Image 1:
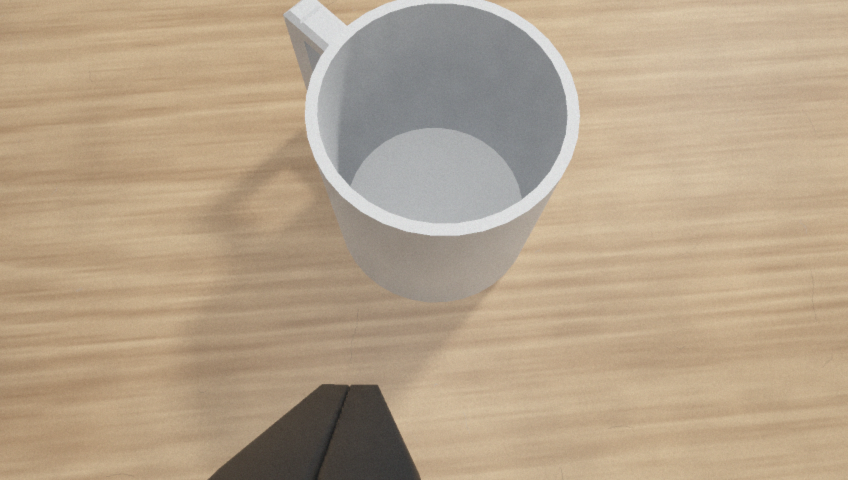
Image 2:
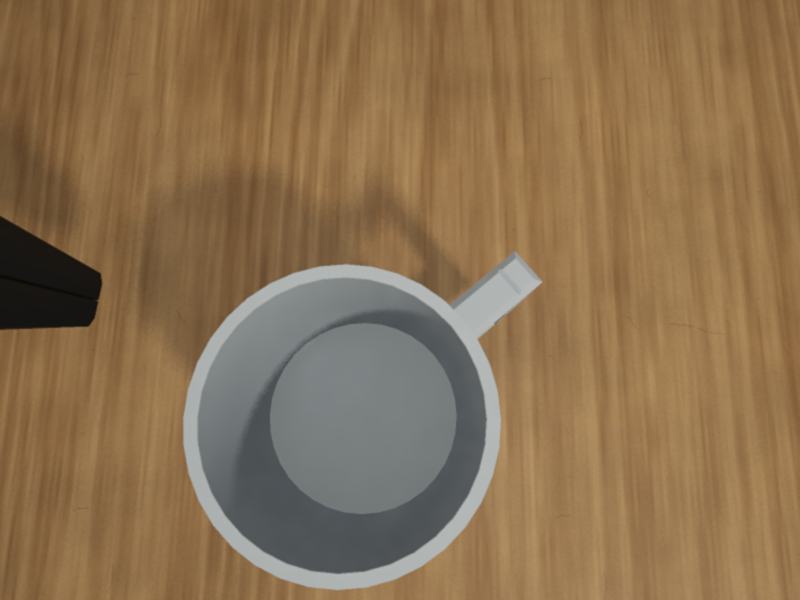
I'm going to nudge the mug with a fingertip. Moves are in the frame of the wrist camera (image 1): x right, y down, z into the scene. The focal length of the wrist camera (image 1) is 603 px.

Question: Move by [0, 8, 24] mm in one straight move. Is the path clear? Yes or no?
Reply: Yes

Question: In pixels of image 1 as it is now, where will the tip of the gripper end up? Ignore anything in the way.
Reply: [358, 400]

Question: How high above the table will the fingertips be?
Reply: 37 mm

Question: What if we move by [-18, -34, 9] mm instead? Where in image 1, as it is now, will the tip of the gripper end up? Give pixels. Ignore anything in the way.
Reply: [292, 270]
